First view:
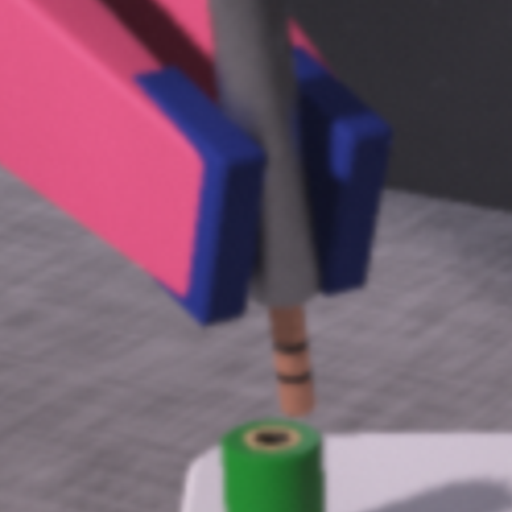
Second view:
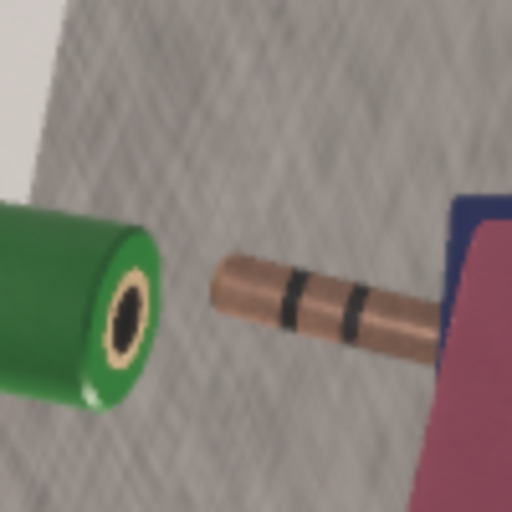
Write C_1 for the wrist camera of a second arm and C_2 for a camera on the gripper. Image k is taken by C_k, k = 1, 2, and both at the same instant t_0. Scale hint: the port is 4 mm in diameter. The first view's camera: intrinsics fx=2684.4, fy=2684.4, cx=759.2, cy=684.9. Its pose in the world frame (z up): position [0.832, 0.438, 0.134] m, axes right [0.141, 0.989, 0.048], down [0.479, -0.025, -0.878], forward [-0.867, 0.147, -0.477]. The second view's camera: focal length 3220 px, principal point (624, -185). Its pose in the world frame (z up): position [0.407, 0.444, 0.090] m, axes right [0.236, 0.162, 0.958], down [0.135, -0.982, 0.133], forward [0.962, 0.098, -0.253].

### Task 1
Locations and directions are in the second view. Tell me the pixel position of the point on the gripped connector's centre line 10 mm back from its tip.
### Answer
(388, 323)
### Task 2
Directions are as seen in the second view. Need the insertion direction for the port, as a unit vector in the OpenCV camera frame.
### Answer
[-0.96, -0.13, 0.25]
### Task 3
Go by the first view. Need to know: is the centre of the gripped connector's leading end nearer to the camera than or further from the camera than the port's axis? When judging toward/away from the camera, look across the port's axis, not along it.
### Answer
Nearer
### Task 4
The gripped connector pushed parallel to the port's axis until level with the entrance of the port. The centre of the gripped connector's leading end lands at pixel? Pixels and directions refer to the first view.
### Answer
(300, 447)
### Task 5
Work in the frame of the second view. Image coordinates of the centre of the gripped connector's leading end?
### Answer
(216, 280)
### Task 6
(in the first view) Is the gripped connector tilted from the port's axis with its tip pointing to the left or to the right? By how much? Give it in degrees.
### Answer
Right, 4 deg
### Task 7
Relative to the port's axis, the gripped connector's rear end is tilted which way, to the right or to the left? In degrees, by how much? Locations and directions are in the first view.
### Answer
Left, 4 deg
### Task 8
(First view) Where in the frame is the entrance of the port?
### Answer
(272, 438)
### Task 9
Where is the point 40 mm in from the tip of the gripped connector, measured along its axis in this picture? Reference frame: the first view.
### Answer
(251, 39)
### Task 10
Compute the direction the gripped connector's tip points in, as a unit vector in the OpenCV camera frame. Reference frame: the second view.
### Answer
[-0.97, -0.22, 0.11]
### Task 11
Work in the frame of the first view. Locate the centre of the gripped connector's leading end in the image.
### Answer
(299, 411)
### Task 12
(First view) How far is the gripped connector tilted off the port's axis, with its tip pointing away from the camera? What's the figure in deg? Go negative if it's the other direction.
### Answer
9
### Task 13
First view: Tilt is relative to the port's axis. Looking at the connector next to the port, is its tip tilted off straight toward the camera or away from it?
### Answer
Its tip is tilted off away from the camera.
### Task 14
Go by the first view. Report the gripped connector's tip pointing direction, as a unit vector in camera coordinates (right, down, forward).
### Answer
[0.00, 0.79, 0.61]
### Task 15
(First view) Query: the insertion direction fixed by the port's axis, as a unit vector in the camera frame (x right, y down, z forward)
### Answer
[-0.05, 0.88, 0.48]
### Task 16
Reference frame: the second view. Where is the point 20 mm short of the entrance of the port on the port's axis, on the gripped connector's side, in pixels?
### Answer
(468, 383)
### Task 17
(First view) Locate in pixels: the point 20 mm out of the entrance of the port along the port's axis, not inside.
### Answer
(264, 251)
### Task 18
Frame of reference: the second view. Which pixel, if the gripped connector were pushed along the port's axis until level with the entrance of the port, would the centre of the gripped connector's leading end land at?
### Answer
(151, 268)
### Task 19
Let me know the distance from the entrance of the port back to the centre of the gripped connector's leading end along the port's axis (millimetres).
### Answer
3.9 mm
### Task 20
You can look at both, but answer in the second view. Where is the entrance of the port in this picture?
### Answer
(126, 319)
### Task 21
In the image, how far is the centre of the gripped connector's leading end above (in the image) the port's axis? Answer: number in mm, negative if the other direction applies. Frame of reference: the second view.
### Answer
3.0
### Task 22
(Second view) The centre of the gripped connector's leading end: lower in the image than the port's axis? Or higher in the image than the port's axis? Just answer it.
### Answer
Higher
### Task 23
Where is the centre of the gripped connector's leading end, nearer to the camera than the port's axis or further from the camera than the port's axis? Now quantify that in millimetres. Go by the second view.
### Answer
Further, 2.1 mm
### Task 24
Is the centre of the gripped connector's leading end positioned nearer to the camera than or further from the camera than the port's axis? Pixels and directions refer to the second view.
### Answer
Further
